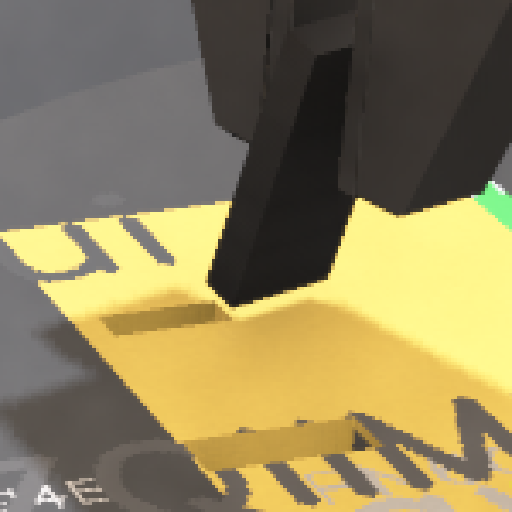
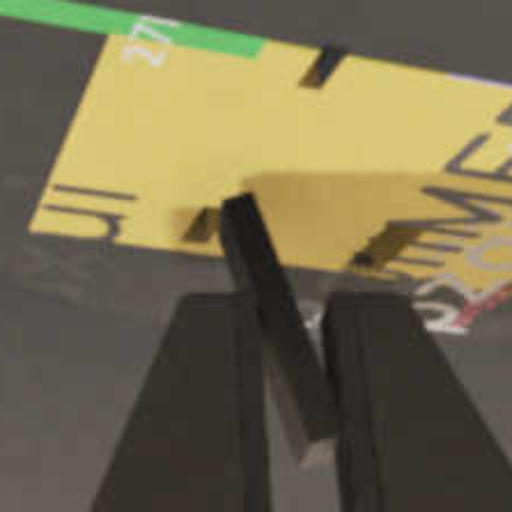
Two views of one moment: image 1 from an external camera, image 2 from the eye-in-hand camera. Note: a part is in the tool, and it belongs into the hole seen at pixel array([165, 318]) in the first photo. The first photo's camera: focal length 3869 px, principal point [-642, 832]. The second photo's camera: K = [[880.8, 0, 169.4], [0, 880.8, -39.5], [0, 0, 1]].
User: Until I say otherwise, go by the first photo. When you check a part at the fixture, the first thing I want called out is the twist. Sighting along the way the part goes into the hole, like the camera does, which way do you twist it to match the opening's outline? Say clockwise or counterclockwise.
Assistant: clockwise

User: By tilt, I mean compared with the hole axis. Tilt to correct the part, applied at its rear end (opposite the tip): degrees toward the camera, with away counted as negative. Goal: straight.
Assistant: -13°

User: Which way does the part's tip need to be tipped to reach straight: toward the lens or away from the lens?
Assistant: Toward the lens, by 13°.

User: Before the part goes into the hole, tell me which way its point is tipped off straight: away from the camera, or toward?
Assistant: Away

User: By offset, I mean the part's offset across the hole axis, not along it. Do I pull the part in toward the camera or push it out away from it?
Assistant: Pull it in toward the camera, 3.0 mm.

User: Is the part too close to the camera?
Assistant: No.

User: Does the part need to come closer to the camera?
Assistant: Yes.

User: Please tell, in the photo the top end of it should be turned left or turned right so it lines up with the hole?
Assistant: left

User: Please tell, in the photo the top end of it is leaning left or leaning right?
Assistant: right

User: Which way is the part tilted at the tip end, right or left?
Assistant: Left

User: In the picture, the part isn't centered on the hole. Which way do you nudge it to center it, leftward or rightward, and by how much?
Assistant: Leftward, 8.1 mm
